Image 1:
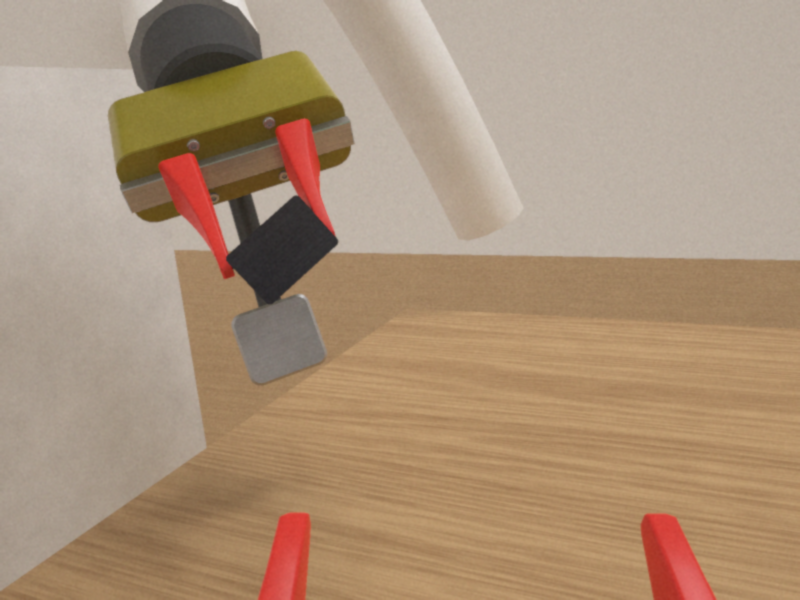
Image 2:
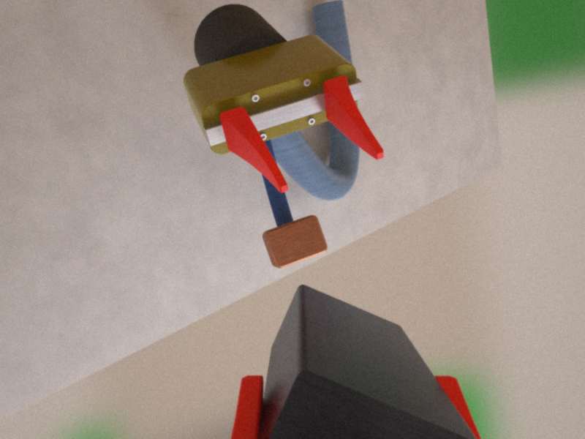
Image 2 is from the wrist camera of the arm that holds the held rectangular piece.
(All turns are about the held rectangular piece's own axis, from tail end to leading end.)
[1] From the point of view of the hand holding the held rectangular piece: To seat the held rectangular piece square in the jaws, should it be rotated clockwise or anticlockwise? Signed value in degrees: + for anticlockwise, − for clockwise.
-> +23

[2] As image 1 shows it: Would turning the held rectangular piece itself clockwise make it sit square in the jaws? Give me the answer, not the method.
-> yes

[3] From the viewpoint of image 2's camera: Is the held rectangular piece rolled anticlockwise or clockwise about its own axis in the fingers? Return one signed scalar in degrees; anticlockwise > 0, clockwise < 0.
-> -23
